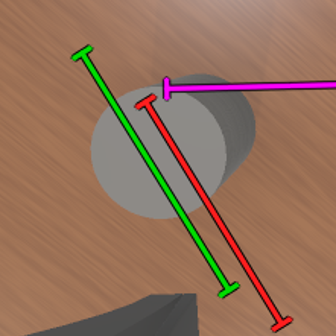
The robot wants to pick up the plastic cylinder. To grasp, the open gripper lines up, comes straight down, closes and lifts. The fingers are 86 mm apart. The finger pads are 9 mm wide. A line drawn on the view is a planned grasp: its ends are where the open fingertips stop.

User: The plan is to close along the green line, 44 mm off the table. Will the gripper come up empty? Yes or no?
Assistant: No
